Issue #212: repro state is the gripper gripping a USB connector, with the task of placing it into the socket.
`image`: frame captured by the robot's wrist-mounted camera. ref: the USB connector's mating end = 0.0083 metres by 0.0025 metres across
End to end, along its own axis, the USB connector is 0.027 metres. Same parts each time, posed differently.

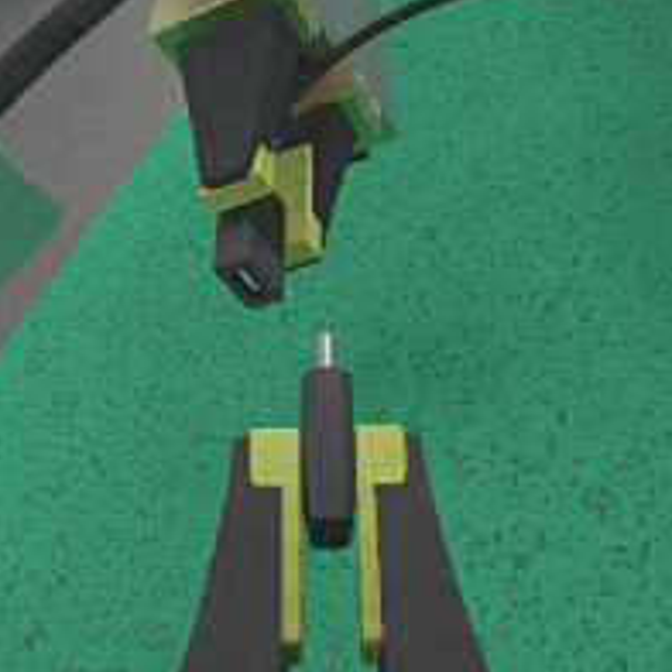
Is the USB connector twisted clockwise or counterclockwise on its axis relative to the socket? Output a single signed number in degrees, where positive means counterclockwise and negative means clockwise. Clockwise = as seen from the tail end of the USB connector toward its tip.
-25

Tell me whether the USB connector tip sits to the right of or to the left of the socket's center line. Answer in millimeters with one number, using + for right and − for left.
12.0

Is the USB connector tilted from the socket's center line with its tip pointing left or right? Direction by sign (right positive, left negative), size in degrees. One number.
0

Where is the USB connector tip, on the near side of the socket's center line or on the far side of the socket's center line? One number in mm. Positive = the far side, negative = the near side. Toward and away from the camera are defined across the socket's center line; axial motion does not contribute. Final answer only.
-22.0
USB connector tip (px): (325, 349)
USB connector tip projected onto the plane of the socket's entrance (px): (323, 200)
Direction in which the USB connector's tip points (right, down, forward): [-0.04, -0.66, 0.75]

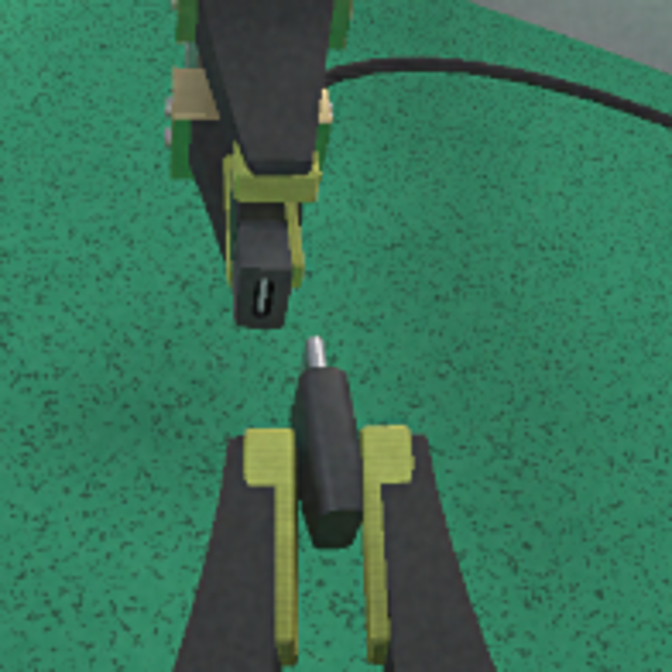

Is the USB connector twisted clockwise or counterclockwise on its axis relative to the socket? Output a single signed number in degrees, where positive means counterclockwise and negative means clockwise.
-1

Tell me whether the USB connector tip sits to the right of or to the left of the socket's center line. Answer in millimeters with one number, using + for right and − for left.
5.8

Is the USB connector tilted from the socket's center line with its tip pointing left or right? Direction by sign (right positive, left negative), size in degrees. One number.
0

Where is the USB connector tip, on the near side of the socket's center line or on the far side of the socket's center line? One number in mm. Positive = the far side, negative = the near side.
1.2
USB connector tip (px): (310, 354)
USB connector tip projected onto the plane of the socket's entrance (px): (303, 300)
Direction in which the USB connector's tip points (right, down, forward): [-0.15, -0.60, 0.79]

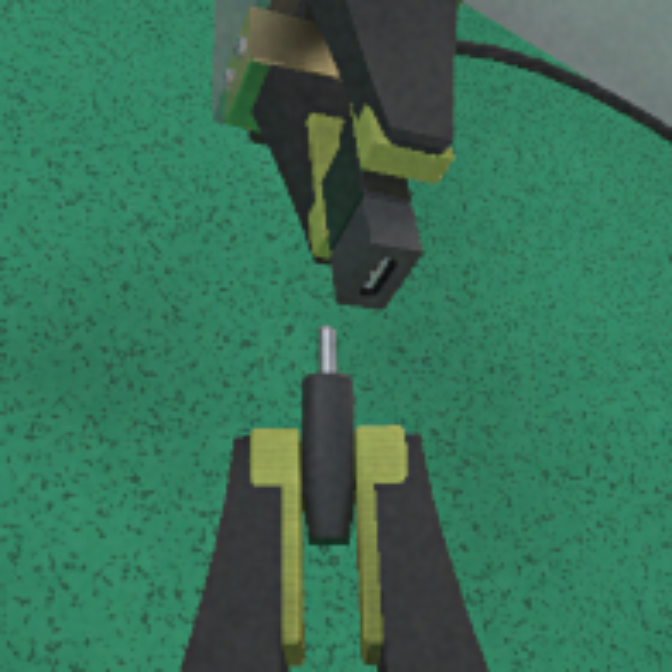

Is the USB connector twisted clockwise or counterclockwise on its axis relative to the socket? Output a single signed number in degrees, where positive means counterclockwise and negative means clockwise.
21

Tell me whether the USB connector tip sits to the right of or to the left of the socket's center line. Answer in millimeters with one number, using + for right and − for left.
-7.7

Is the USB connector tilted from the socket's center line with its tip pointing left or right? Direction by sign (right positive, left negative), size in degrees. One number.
6

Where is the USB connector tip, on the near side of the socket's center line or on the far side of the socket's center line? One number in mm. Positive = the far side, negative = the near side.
3.7
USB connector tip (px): (326, 336)
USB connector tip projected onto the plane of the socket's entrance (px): (323, 302)
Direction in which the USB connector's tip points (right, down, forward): [-0.02, -0.83, 0.55]

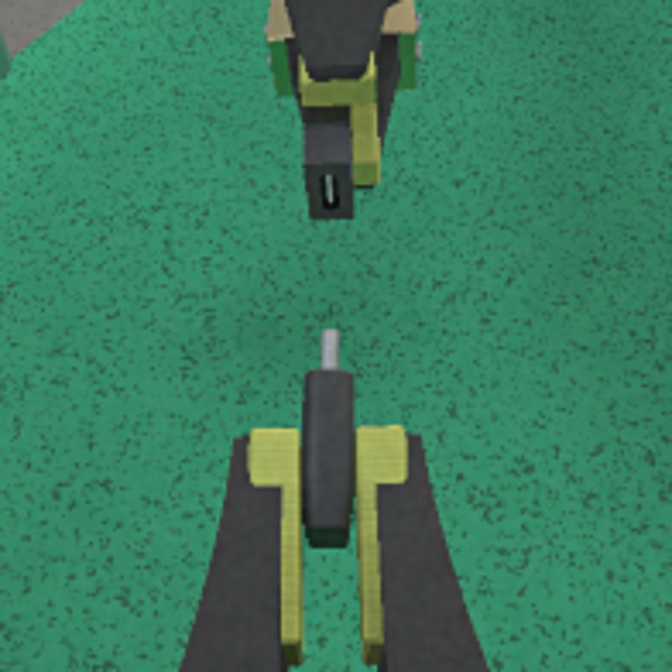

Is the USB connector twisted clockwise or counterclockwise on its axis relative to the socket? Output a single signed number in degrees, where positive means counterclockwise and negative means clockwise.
-4

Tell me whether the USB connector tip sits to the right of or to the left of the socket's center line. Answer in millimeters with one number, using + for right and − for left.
-0.1

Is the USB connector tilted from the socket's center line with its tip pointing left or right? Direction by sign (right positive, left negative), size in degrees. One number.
1

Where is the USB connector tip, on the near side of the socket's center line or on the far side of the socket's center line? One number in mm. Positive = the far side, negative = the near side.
-2.4
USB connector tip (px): (330, 343)
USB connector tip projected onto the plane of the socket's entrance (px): (328, 182)
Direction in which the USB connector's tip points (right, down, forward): [0.00, -0.74, 0.68]

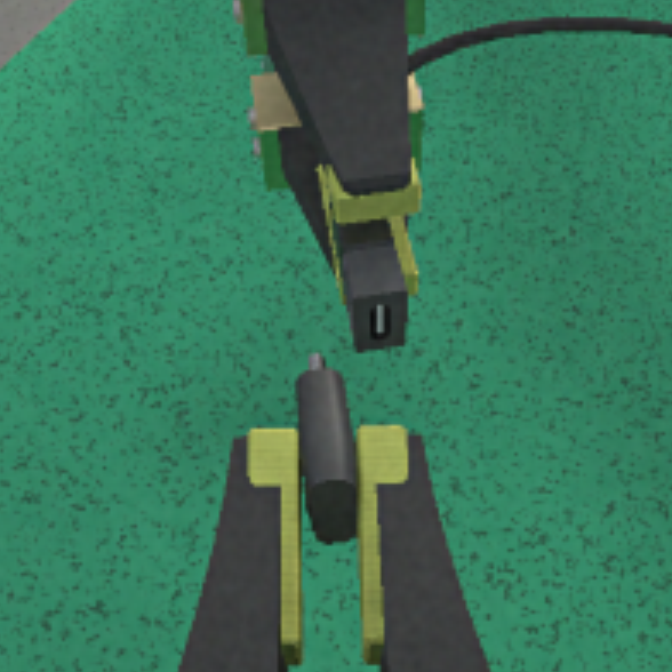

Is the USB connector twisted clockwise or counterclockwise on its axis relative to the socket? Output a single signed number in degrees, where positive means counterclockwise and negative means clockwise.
-3

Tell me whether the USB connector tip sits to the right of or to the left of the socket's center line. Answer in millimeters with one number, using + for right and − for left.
-9.9

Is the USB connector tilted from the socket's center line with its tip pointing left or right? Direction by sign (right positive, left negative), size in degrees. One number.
1

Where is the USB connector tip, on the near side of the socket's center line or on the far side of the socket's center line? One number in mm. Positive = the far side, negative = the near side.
5.6
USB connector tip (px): (317, 376)
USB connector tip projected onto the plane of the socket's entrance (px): (314, 358)
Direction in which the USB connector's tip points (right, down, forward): [-0.10, -0.34, 0.93]
